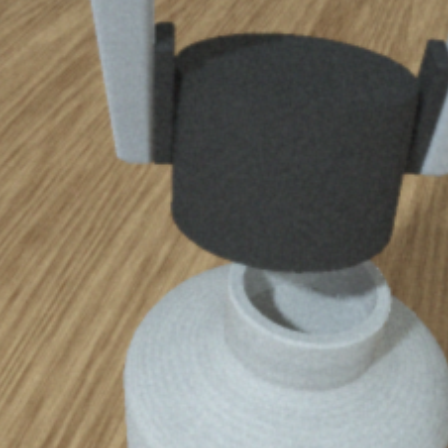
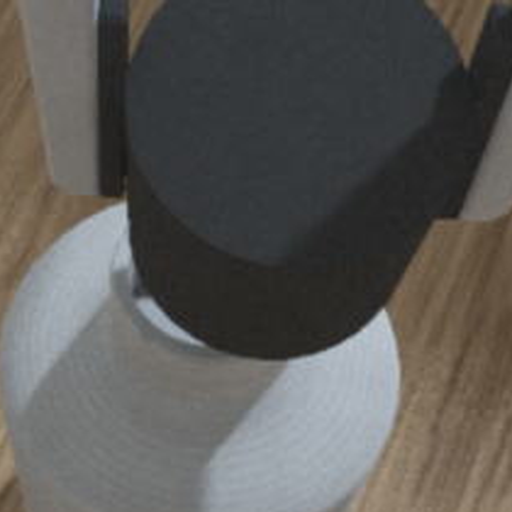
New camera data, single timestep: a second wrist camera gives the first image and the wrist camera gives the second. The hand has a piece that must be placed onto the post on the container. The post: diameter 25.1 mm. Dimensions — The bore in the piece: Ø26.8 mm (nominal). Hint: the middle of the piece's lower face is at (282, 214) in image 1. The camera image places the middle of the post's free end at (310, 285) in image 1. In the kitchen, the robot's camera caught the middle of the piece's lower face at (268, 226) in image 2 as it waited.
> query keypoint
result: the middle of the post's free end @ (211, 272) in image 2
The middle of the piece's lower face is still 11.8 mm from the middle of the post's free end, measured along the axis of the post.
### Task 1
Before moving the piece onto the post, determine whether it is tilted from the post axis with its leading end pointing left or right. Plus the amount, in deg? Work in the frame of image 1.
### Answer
right, 2°

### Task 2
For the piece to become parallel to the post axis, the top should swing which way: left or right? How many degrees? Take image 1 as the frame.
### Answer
right, 2°

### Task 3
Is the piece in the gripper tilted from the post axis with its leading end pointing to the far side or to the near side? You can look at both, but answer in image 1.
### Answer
near side

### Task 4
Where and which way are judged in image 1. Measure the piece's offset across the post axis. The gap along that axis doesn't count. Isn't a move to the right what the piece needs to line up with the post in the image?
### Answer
Yes

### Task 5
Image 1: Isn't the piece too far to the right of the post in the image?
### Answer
No

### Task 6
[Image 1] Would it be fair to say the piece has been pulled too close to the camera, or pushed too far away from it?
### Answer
pushed

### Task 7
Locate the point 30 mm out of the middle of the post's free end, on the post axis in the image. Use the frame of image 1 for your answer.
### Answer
(341, 116)

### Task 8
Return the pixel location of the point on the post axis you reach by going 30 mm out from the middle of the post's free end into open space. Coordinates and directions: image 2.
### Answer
(237, 82)

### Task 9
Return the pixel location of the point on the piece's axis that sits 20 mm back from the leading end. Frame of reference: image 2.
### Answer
(295, 120)

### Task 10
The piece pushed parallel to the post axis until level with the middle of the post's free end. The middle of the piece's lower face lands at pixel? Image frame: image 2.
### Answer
(255, 289)

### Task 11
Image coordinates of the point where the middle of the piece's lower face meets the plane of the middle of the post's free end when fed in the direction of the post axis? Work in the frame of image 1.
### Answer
(273, 275)

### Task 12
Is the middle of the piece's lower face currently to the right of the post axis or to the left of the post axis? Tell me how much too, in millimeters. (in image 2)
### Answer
right, 6 mm

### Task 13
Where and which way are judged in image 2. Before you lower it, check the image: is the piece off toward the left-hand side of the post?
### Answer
No
